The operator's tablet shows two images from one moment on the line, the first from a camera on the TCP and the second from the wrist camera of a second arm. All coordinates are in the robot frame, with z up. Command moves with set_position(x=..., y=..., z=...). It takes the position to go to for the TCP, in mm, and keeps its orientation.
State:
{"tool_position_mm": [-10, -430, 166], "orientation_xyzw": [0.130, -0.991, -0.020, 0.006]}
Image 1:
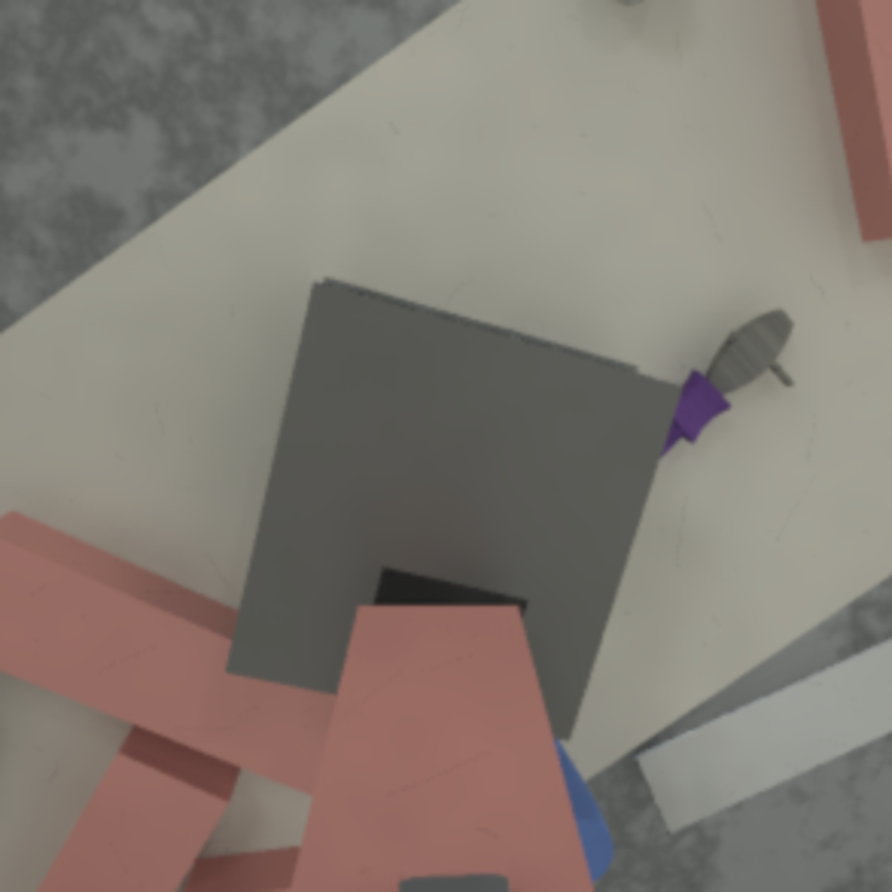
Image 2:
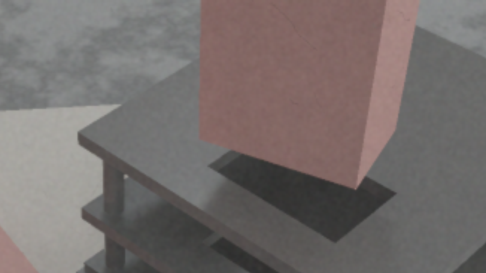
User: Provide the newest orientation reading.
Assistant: [0.130, -0.991, -0.020, 0.006]

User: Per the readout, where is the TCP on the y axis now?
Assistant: -430
